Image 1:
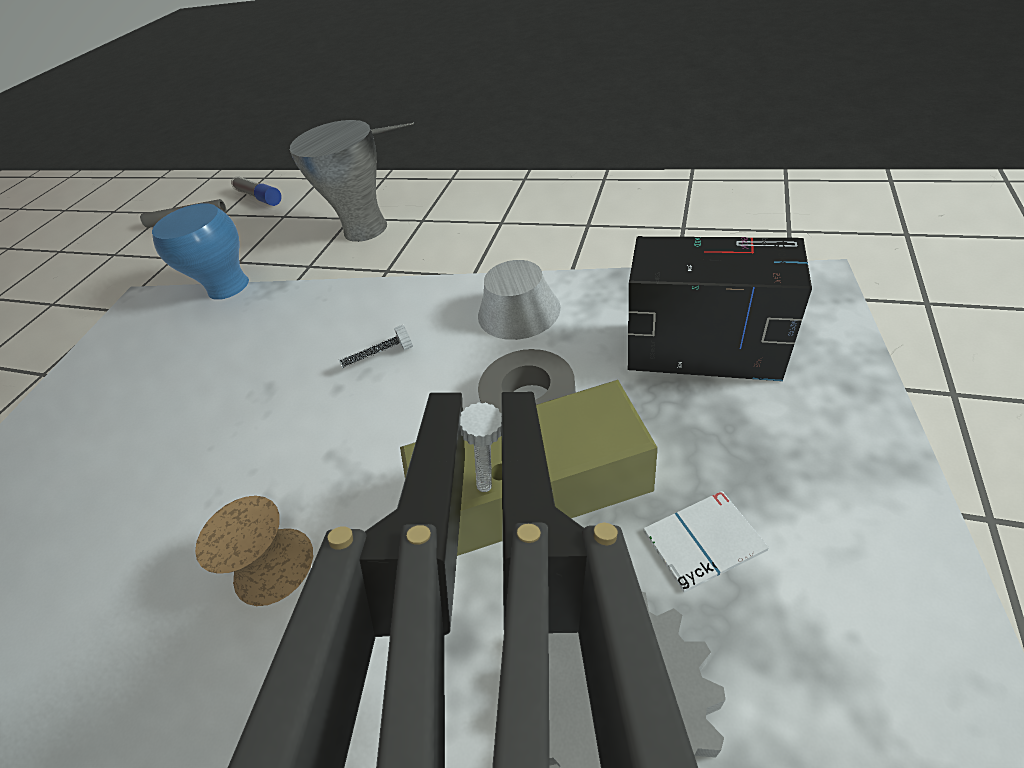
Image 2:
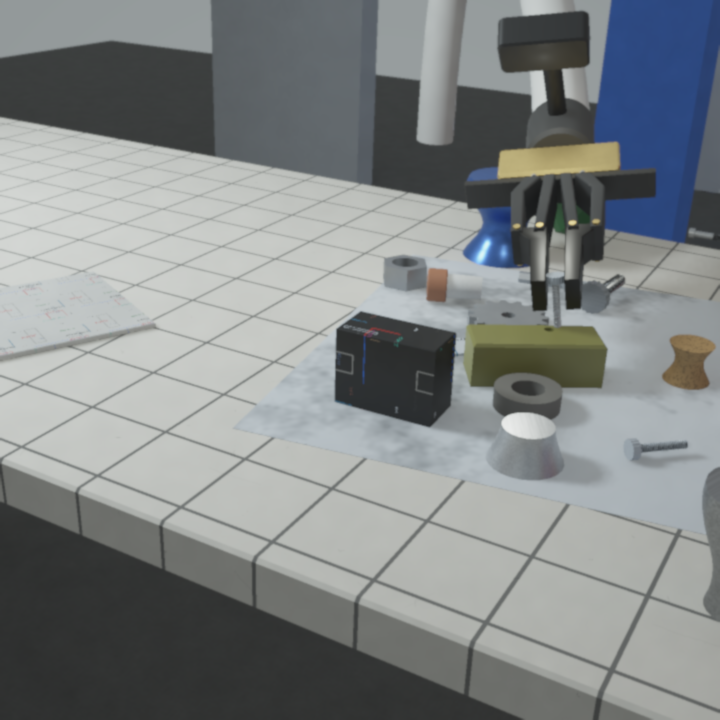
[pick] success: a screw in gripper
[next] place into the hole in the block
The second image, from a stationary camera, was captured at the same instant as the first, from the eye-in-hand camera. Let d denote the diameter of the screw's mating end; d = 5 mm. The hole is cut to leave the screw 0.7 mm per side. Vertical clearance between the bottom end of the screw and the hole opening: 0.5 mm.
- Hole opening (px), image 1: (500, 471)
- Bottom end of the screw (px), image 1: (484, 485)
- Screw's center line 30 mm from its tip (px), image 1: (481, 429)
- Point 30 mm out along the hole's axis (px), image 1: (483, 414)
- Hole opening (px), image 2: (549, 329)
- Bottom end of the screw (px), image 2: (557, 326)
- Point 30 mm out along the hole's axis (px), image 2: (554, 285)
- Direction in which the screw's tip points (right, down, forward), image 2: [0.12, 0.92, 0.38]
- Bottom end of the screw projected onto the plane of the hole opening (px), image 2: (557, 327)
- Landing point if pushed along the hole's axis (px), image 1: (484, 486)

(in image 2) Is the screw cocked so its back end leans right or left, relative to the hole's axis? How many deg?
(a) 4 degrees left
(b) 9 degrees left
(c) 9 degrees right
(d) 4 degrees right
b

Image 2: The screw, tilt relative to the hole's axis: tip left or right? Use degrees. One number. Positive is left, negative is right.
-9

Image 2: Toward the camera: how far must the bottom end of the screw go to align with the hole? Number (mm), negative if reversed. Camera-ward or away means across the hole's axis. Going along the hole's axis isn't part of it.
5.2

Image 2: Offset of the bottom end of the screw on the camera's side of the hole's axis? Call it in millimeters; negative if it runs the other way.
-5.2
